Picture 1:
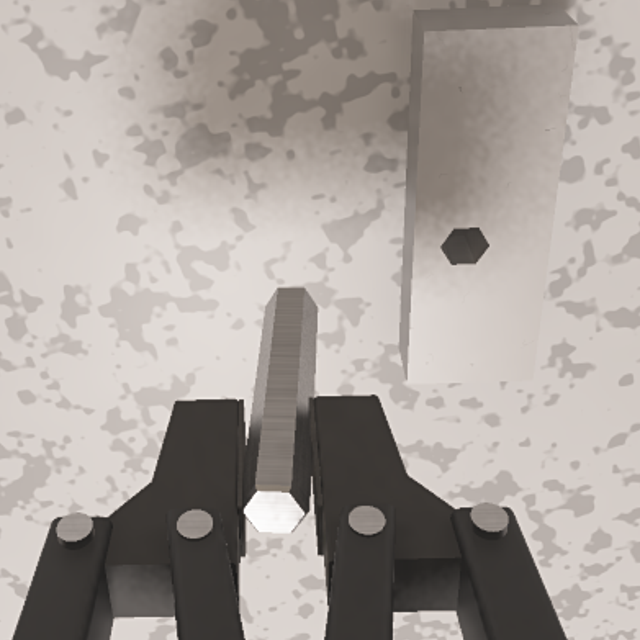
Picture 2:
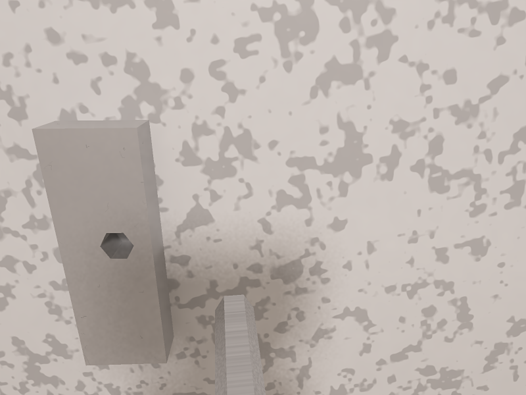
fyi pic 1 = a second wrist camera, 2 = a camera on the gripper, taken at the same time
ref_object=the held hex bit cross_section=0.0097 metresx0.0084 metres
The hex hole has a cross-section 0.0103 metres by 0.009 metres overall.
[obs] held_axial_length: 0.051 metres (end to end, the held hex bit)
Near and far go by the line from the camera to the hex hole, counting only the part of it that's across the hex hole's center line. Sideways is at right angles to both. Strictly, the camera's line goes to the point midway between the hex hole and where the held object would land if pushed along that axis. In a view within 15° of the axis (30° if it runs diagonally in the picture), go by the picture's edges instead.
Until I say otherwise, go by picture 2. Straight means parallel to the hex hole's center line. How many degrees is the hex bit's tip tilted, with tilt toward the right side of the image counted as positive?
-5.5°
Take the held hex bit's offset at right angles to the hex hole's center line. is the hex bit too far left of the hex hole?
no
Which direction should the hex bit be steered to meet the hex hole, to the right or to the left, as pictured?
It should be steered to the left.
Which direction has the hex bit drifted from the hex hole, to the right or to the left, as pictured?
It has drifted to the right.
